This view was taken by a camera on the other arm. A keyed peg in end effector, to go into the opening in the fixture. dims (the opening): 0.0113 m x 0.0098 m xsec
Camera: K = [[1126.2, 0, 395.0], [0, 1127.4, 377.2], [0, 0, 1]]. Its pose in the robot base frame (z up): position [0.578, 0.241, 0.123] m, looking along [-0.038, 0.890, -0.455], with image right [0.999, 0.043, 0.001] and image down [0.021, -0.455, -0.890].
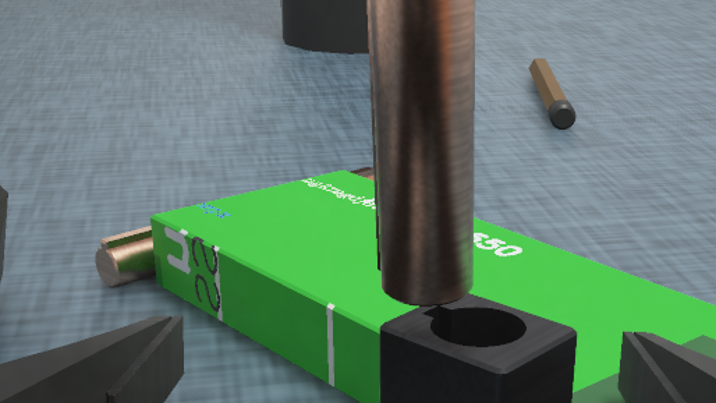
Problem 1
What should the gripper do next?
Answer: Tilt the keyed peg's tail end 3° to the far side, pivoting on its tip. Roll it 5° counterclockwise, as seen from its tail end. Shift the keyed peg 5.3 mm right and 1.5 mm to the near side. Then slide it straight in.

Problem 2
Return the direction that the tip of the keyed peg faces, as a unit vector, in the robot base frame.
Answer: [0.03, 0.06, -1.00]

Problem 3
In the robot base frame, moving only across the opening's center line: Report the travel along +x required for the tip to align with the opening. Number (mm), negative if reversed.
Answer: 5.2

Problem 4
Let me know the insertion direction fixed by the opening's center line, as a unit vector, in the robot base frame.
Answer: [0.00, 0.00, -1.00]

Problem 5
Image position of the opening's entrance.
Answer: [478, 326]

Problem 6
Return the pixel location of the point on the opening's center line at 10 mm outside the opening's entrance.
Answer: [481, 232]

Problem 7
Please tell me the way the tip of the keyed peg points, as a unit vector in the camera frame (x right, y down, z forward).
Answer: [0.03, 0.86, 0.51]

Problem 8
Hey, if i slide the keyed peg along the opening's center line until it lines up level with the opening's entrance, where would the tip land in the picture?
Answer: [426, 318]

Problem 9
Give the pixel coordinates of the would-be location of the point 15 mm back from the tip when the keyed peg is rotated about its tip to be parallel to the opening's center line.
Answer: [429, 142]
